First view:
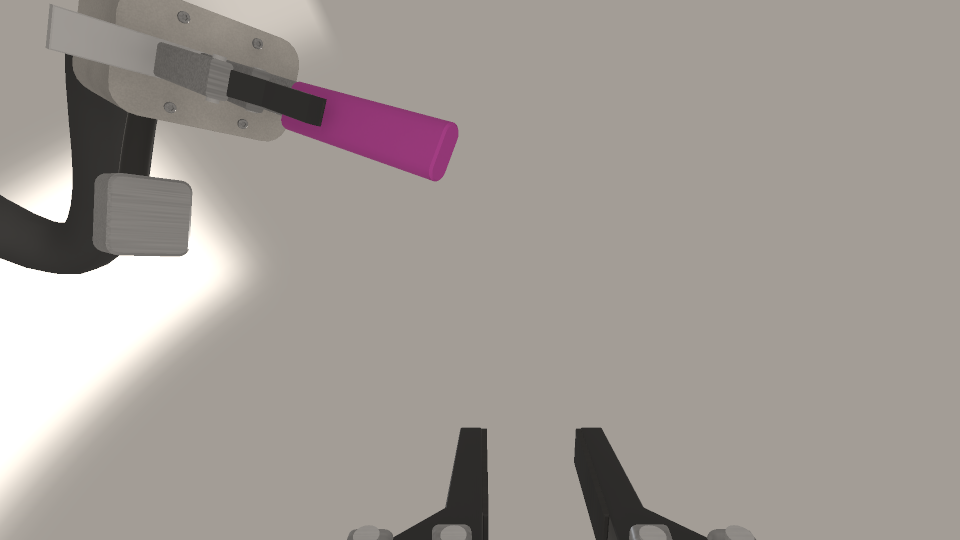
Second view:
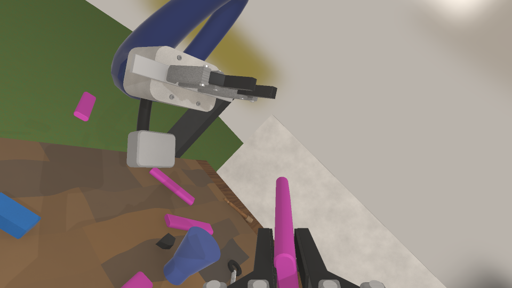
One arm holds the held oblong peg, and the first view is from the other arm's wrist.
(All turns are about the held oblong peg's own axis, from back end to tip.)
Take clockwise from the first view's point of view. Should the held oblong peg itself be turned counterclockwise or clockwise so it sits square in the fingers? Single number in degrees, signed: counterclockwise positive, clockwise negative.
9
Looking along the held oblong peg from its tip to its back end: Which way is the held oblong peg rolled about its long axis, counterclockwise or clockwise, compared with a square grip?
clockwise
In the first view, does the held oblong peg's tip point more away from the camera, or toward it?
toward
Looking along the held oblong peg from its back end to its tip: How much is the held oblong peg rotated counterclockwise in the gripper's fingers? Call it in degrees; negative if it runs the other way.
9
